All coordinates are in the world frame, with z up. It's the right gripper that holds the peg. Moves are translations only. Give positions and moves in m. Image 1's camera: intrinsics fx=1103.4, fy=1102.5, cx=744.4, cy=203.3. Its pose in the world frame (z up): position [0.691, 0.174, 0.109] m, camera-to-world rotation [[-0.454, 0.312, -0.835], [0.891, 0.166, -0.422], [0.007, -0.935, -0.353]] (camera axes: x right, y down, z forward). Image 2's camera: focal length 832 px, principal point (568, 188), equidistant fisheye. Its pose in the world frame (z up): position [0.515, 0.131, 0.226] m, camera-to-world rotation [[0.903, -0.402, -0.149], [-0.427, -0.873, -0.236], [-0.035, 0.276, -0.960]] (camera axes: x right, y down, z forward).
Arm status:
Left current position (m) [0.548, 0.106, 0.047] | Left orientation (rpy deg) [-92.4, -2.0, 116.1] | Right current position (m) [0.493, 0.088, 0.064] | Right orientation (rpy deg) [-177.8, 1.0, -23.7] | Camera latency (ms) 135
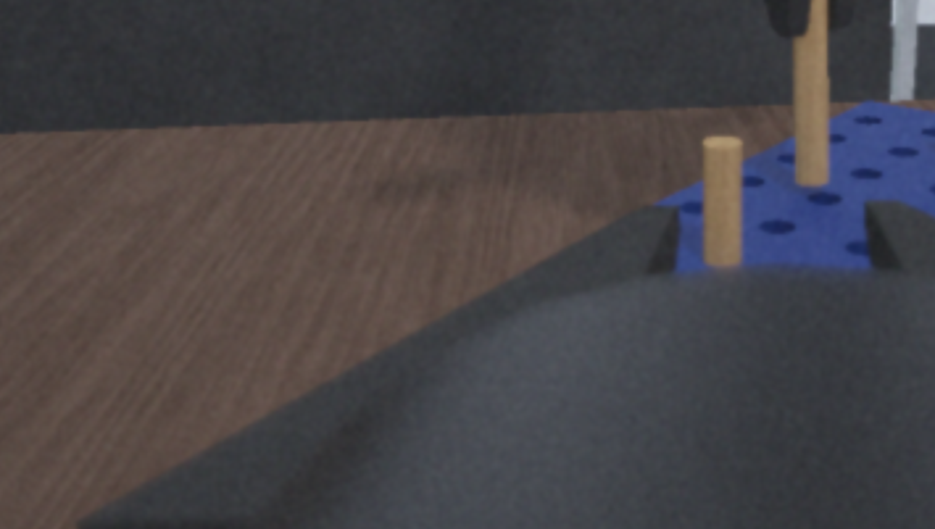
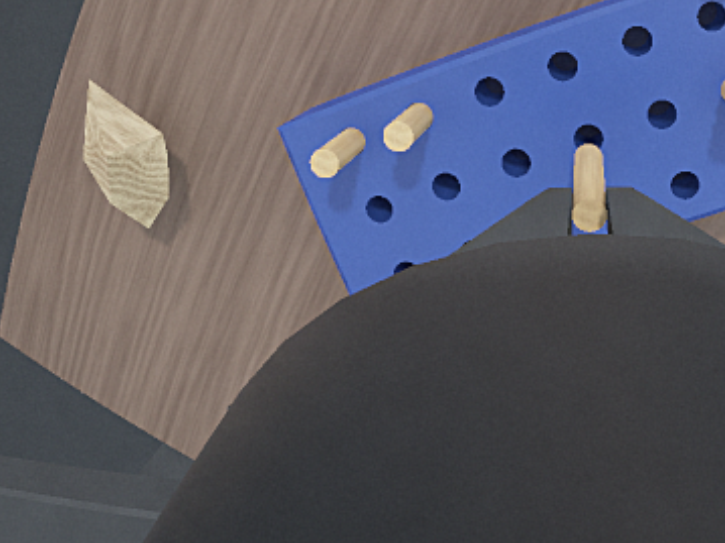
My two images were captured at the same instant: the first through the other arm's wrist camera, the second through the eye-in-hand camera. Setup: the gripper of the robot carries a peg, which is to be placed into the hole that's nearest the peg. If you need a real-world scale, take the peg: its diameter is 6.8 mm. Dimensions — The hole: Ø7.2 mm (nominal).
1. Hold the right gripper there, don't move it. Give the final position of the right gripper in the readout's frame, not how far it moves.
[0.493, 0.088, 0.064]
